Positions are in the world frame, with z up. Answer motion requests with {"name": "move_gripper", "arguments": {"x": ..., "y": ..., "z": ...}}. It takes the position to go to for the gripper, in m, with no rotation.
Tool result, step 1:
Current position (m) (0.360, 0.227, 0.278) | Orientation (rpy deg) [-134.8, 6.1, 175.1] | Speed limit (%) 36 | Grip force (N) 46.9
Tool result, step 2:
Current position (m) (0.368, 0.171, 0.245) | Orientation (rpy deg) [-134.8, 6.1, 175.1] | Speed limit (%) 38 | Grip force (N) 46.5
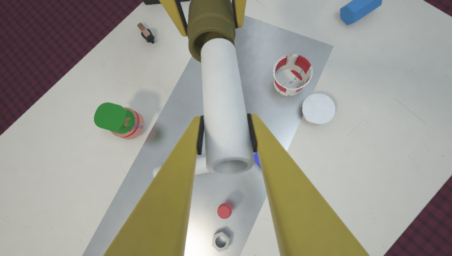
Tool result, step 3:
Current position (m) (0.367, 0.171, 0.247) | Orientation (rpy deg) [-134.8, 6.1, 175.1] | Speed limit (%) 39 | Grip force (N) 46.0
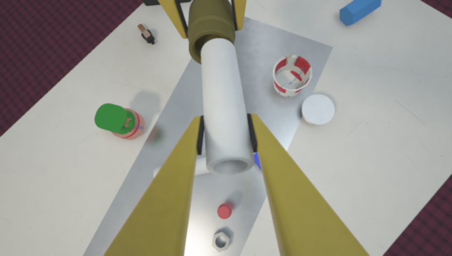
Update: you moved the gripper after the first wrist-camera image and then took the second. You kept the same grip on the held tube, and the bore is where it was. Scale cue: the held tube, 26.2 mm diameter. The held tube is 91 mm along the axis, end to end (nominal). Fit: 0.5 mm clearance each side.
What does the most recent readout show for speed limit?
39%
